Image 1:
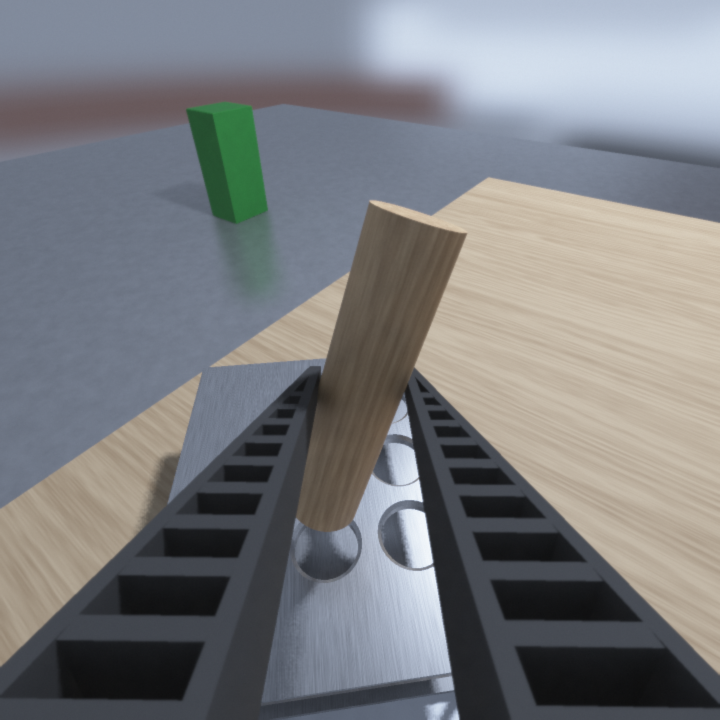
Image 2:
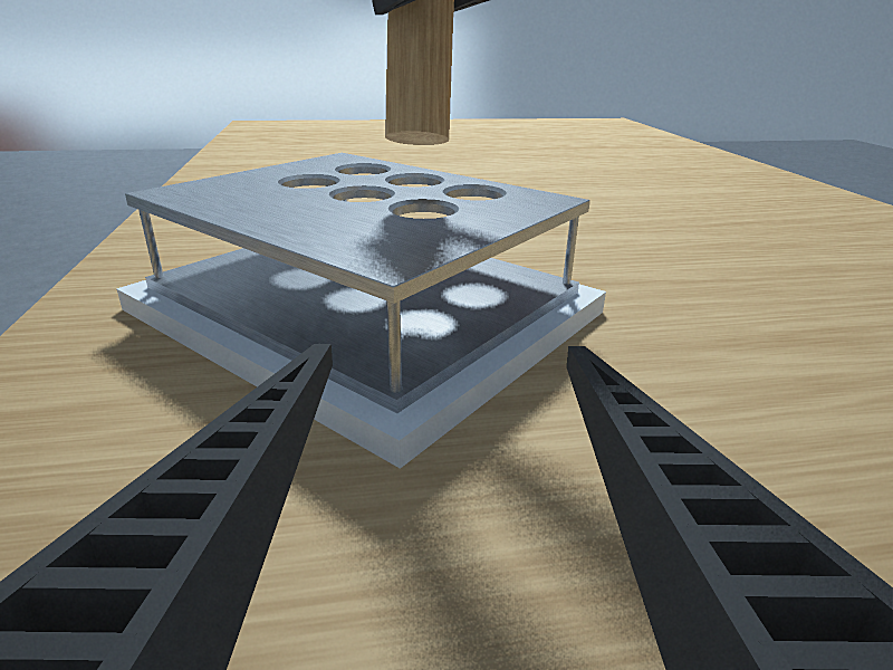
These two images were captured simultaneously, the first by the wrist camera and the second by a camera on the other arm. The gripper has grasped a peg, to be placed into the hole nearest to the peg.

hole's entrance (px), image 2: [423, 208]
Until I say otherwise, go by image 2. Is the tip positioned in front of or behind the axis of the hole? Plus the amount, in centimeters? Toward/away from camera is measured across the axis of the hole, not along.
behind, 0.36 cm
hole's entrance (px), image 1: [326, 543]
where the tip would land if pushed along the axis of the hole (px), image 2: [417, 206]
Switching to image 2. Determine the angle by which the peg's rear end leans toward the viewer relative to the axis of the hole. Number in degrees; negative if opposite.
-21
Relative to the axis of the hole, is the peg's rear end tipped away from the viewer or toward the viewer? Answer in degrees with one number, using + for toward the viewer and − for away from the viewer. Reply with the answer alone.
-21
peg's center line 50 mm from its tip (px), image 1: [352, 415]
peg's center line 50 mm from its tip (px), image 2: [420, 31]
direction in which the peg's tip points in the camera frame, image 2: [-0.04, 0.99, 0.12]
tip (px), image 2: [417, 138]
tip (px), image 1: [323, 501]
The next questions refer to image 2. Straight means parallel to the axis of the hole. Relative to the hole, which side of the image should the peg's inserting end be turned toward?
Right
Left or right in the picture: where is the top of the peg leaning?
Right
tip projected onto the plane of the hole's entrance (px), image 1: [327, 533]
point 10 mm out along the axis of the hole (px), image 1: [325, 534]
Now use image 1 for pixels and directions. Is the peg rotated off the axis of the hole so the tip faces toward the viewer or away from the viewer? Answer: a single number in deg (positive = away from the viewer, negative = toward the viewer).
-11
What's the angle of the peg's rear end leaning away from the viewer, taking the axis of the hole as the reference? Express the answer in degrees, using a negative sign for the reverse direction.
+11
